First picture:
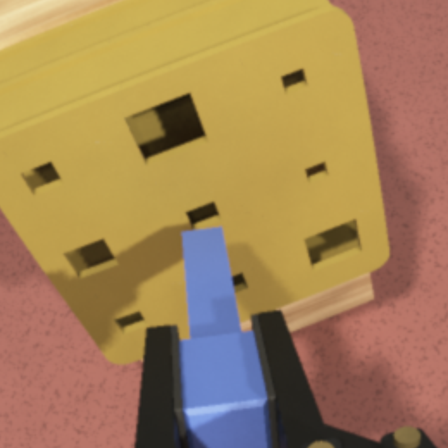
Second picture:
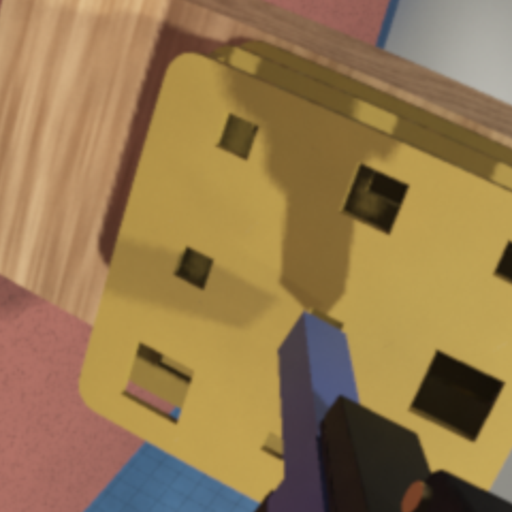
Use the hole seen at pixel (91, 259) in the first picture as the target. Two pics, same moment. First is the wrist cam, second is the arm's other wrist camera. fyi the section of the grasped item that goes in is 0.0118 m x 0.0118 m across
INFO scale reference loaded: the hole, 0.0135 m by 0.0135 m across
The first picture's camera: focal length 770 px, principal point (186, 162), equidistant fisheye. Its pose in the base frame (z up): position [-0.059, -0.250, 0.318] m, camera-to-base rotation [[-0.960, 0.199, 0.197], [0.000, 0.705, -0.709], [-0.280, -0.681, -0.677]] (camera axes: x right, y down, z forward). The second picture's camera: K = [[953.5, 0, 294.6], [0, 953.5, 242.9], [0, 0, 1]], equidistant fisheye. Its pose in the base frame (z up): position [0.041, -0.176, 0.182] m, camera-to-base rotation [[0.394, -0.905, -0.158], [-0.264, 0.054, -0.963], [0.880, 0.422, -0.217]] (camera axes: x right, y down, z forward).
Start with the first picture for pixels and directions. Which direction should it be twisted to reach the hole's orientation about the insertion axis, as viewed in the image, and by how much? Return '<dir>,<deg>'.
counterclockwise,12

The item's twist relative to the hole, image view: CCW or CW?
CW

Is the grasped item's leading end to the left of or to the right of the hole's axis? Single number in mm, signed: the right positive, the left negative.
34.1

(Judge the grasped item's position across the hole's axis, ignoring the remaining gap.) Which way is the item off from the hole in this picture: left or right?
right

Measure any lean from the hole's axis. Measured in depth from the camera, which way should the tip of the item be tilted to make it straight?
Toward the camera

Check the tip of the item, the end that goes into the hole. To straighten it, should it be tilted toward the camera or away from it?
Toward the camera

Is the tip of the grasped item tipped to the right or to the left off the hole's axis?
right

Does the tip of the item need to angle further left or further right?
Further left

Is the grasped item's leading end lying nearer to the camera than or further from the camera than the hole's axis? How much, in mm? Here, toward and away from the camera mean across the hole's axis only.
6.1 mm nearer

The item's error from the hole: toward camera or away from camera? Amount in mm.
Toward camera, 6.1 mm.
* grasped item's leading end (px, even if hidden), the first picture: (204, 246)
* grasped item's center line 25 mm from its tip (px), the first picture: (209, 288)
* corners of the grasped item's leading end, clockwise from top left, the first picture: (184, 232), (219, 228), (223, 259), (188, 263)
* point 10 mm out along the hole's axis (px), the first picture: (96, 283)
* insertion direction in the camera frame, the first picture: [-0.23, -0.64, 0.74]
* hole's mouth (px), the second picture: (373, 198)
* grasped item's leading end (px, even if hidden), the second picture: (311, 340)
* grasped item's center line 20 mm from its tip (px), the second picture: (316, 380)
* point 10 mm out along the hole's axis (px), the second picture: (361, 208)
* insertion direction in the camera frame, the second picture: [0.35, -0.27, 0.90]
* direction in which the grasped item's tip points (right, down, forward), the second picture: [-0.04, -0.35, 0.94]
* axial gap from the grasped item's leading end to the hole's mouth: 11.9 mm
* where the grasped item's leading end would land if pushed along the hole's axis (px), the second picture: (327, 323)
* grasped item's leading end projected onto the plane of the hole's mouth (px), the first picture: (194, 218)

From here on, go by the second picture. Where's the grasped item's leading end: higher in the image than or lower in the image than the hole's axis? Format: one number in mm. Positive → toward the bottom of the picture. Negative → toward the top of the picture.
32.8
